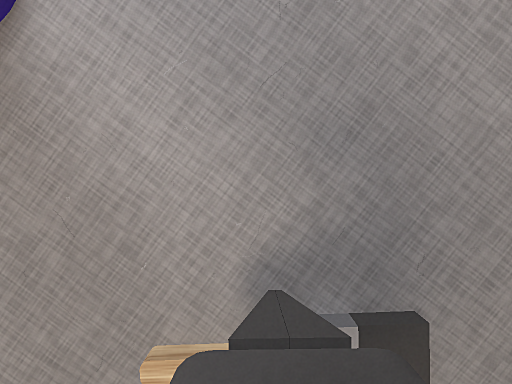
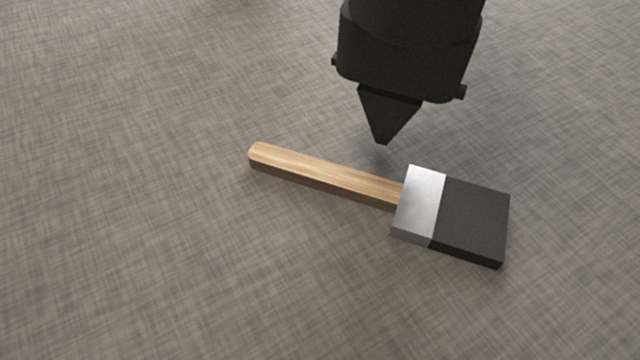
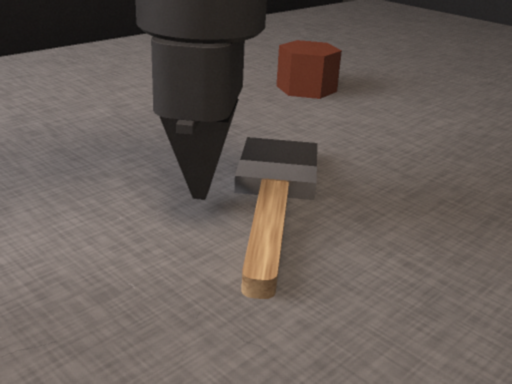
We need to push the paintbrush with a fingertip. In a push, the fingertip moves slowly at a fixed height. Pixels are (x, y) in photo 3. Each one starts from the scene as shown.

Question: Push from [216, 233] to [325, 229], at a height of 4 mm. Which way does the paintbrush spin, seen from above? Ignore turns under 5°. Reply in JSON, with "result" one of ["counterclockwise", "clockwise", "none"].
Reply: {"result": "counterclockwise"}

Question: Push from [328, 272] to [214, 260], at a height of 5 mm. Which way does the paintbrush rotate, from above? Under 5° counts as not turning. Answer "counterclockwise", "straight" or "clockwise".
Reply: clockwise

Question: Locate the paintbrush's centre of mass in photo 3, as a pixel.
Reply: [274, 187]

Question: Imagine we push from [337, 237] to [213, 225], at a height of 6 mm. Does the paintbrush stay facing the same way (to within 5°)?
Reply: No.

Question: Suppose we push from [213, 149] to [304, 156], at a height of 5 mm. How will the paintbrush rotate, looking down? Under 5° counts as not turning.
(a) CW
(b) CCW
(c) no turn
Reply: a

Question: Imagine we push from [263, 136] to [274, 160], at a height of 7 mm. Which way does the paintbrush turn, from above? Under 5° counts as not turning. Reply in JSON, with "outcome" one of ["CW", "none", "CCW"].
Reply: {"outcome": "none"}

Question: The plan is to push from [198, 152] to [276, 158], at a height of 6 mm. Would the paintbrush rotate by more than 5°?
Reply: Yes

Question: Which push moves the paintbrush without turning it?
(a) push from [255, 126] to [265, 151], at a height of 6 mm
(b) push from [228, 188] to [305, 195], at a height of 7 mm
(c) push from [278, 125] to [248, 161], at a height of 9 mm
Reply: (a)
